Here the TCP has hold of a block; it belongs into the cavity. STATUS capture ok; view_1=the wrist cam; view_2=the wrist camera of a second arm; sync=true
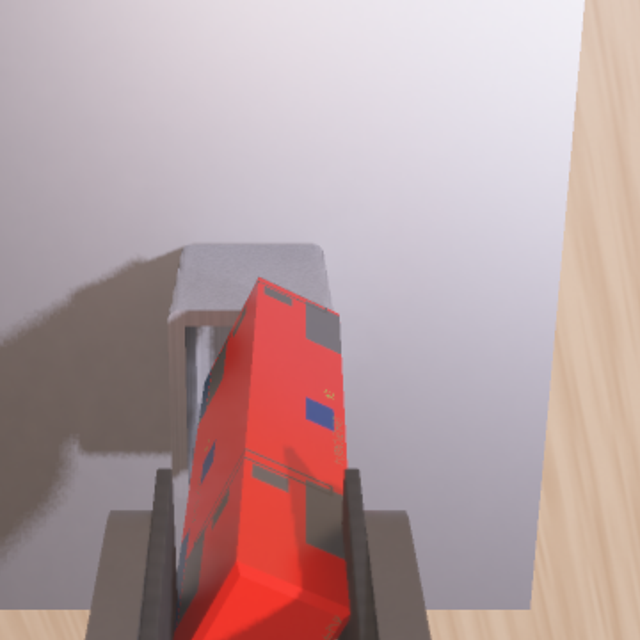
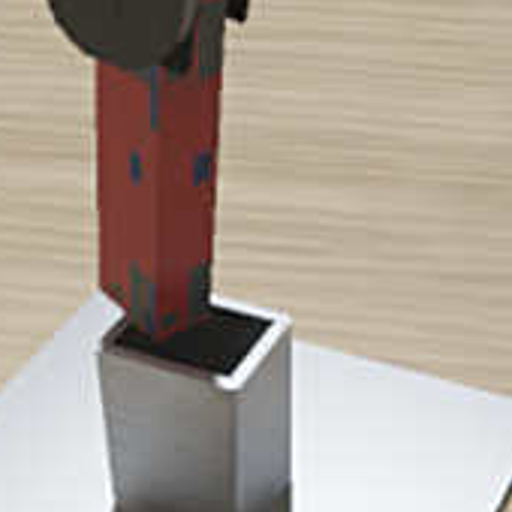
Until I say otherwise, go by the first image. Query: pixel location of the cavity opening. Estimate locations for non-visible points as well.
[251, 407]

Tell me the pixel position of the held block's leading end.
[271, 346]

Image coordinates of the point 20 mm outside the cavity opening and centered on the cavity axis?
[251, 459]

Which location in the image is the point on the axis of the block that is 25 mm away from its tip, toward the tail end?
[266, 426]

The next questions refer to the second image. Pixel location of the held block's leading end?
[154, 306]

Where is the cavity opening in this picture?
[193, 332]

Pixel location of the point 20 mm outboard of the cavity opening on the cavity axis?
[187, 240]

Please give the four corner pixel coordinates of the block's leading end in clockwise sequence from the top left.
[104, 293], [152, 272], [204, 319], [155, 341]

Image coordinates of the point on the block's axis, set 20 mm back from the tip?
[155, 219]

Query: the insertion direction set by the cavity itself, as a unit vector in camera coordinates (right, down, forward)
[0.04, 0.75, 0.66]

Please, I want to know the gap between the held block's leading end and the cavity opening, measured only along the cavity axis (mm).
1.2

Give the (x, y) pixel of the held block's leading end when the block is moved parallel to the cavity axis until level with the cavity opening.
[154, 311]

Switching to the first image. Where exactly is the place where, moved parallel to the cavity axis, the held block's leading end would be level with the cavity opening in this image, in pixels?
[271, 343]

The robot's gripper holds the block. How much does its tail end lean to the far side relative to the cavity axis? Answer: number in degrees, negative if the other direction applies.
6.3

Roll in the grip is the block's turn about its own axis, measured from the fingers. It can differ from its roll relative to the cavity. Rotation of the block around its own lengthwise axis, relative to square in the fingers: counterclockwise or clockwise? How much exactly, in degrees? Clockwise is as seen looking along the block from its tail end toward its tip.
25.8° clockwise

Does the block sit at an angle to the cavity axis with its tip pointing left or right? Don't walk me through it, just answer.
right

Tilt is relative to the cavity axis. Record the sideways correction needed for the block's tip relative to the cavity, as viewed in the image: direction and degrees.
Left, 1.7°

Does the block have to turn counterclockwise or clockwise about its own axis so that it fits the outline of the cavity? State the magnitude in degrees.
25.9° counterclockwise

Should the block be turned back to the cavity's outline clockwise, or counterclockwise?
counterclockwise

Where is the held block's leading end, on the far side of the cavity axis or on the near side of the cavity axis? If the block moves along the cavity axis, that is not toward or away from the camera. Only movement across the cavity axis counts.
near side

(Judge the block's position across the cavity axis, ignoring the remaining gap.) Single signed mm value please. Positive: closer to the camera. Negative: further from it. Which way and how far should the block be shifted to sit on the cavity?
-9.8

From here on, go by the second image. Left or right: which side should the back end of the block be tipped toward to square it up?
Left

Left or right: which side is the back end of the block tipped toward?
Right
